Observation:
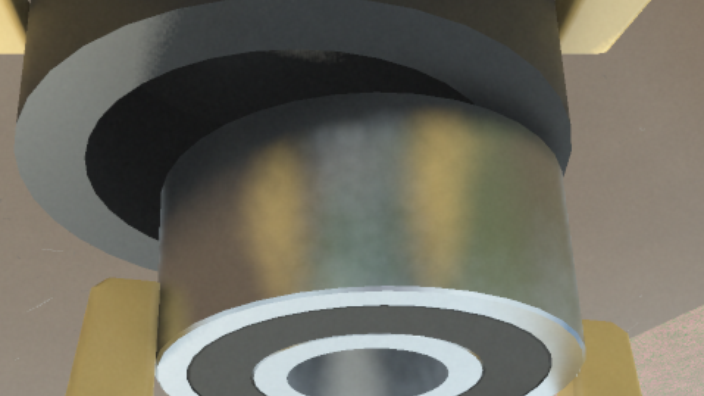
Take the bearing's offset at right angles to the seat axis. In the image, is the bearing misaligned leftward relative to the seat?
No

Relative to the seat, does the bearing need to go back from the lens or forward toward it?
Forward toward the lens, 3.8 mm.

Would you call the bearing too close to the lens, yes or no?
No

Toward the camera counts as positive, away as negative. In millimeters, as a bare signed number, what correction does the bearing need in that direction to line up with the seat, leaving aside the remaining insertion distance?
3.8
